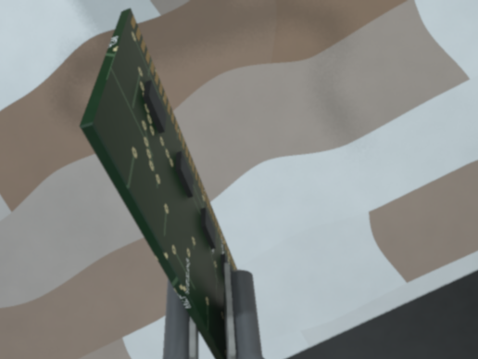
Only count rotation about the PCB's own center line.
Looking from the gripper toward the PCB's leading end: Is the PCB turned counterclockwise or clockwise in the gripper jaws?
counterclockwise
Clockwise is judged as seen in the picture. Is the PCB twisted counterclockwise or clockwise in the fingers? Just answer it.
counterclockwise
